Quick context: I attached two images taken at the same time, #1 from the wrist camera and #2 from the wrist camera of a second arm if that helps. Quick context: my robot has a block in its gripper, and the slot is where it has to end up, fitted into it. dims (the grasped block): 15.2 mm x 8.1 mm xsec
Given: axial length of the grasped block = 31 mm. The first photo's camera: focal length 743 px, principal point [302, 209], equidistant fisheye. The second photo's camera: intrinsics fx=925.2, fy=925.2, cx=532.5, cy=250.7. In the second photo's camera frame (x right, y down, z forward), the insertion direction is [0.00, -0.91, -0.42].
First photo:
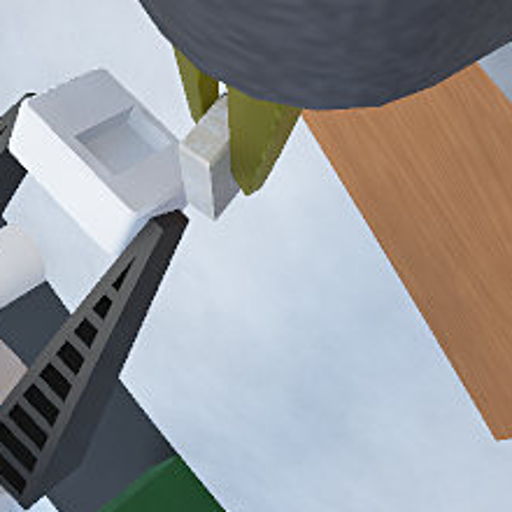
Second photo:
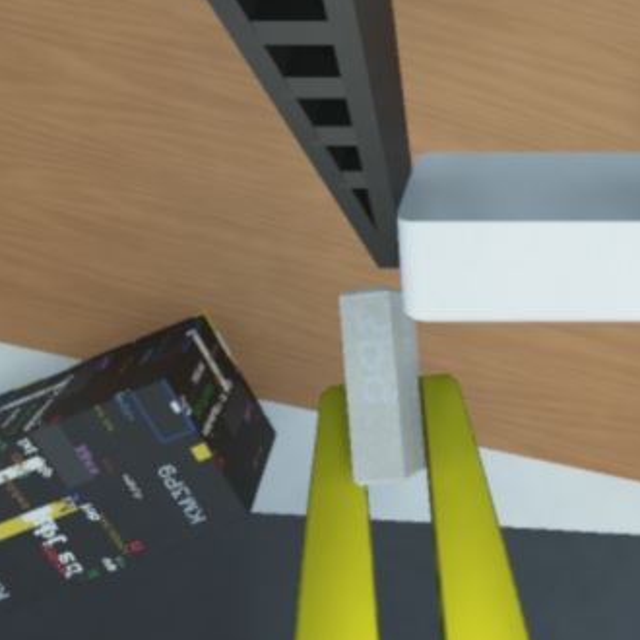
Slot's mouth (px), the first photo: [124, 139]
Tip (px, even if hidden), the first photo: [221, 188]
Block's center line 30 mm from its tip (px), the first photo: [217, 129]
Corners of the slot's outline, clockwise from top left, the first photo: [73, 136], [133, 106], [171, 143], [114, 176]
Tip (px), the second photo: [377, 291]
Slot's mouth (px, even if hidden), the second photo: [529, 277]
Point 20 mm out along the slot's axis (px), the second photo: [529, 383]
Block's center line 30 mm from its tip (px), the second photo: [392, 473]
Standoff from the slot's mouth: 5.4 mm
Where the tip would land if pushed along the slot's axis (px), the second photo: [375, 262]
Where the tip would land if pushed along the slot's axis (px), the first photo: [211, 202]
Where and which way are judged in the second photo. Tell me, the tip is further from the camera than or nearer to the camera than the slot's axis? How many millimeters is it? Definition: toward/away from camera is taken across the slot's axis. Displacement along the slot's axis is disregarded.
Further, 7.9 mm
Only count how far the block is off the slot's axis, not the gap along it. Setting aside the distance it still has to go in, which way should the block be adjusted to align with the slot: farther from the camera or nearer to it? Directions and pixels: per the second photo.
Nearer
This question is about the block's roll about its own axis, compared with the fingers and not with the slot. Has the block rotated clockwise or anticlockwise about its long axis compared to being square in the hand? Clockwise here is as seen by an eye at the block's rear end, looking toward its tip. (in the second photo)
Anticlockwise
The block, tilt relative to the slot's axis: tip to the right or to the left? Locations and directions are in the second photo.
Left
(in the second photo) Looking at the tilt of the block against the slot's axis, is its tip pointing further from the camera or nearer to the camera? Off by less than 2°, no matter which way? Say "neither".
Further
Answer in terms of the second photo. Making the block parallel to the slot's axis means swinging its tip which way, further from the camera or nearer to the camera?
Nearer
